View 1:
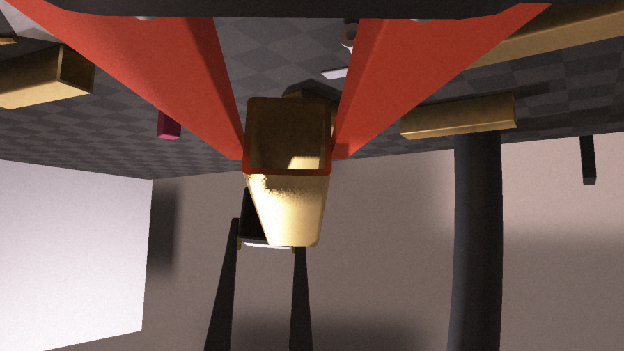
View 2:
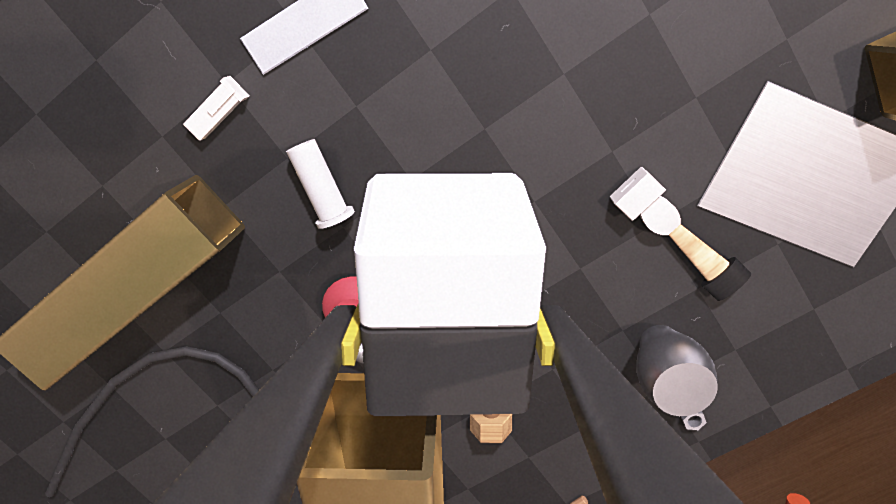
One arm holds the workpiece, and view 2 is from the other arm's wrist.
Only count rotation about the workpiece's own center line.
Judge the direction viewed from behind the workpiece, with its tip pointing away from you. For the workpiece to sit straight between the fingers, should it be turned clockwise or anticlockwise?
anticlockwise

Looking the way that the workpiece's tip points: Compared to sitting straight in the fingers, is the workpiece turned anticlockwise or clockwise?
clockwise

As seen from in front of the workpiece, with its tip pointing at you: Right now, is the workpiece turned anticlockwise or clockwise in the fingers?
anticlockwise
